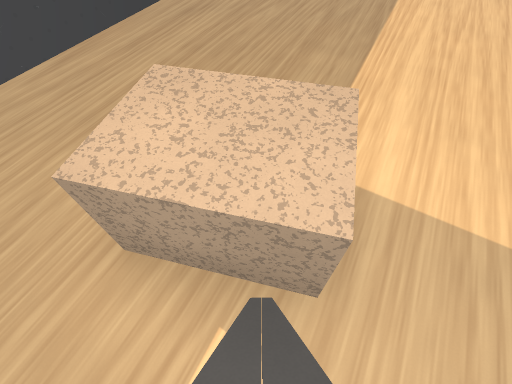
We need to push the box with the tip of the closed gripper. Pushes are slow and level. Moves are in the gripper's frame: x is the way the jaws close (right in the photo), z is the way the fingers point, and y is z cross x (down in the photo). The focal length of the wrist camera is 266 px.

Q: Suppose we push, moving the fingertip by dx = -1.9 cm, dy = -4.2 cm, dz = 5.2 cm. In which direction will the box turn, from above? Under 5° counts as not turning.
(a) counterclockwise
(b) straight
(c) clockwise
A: b

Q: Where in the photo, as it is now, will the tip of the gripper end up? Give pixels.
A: [223, 164]

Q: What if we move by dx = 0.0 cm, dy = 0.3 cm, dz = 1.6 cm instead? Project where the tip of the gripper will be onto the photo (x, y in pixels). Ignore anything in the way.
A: [260, 285]

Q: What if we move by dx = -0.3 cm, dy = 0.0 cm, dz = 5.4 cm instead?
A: [255, 239]

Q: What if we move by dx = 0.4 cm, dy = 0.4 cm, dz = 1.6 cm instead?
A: [271, 286]

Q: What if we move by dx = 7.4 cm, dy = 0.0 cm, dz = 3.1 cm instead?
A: [417, 259]

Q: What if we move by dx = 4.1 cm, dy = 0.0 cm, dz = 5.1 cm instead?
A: [334, 241]

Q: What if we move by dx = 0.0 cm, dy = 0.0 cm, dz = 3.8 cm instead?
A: [260, 253]
